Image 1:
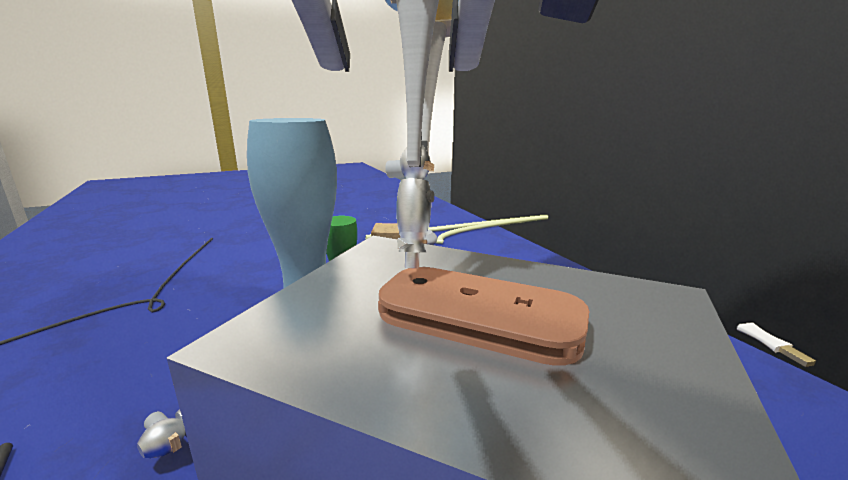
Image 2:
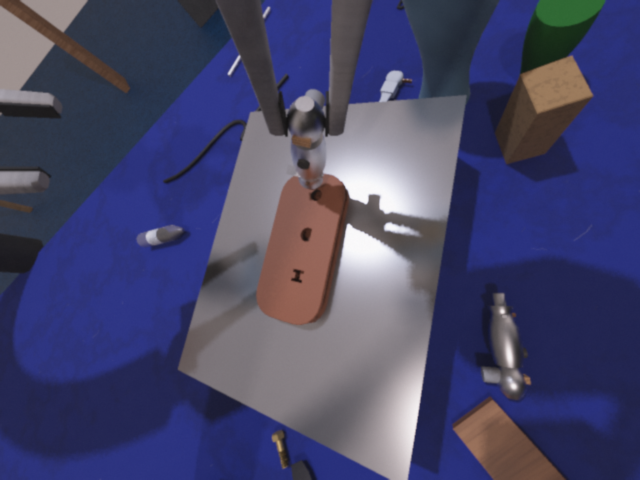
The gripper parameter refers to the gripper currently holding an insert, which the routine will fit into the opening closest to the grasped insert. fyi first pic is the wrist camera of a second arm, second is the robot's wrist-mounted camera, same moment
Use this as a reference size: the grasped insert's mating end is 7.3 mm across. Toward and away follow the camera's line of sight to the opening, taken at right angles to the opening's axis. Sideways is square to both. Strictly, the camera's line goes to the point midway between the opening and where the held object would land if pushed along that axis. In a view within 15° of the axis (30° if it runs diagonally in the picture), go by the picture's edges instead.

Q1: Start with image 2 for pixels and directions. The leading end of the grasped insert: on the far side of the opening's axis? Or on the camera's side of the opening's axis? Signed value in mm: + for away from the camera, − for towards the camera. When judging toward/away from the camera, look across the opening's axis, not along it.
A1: 3.2
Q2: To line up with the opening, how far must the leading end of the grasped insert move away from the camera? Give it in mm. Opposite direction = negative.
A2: -3.2
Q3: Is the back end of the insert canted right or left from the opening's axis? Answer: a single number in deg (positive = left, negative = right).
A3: -18
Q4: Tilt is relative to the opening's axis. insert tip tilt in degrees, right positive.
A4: -18
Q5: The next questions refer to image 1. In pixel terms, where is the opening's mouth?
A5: [419, 281]
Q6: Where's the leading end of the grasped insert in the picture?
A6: [411, 268]
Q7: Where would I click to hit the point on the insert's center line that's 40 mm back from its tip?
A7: [414, 188]
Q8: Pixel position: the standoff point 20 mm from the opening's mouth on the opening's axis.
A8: [420, 243]
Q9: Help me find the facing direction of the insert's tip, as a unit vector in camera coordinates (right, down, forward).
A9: [-0.03, 1.00, -0.02]
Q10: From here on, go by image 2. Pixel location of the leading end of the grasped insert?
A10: [311, 184]
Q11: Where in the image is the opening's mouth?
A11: [316, 195]
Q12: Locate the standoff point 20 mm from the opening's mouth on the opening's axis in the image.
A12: [302, 181]
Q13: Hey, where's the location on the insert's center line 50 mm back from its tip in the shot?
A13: [306, 126]
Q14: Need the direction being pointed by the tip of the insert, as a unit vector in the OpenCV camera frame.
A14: [0.00, 0.26, 0.96]
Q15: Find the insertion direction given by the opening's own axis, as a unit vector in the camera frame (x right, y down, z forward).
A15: [0.37, 0.21, 0.91]
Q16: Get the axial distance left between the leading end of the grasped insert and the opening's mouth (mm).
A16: 6.9 mm
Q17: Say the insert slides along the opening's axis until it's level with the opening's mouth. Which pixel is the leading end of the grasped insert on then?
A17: [315, 189]
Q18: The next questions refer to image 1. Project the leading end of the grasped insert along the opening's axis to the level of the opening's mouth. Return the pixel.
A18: [411, 280]
